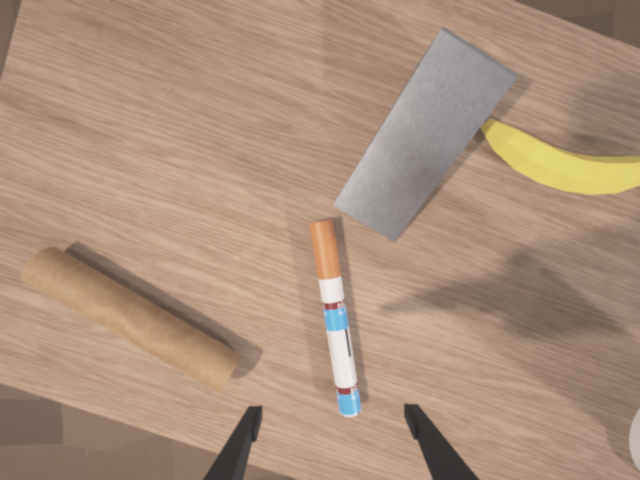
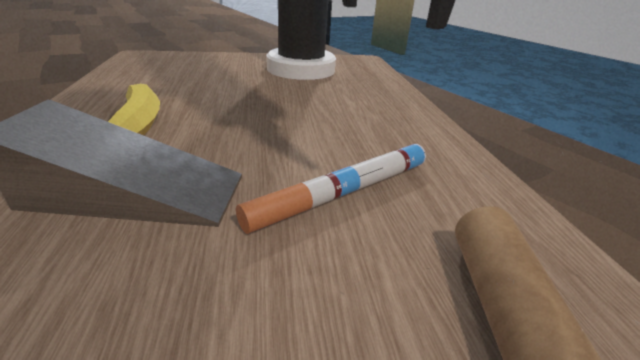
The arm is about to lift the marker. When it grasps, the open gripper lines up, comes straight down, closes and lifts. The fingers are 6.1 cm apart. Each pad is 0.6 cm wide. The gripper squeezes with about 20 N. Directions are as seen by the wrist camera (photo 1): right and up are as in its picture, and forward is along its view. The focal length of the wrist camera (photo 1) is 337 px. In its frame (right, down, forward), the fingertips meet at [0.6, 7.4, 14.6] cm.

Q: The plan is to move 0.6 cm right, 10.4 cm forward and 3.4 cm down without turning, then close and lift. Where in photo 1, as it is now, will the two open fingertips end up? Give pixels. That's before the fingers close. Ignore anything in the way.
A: [294, 385] and [376, 384]

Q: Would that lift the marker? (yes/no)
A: yes
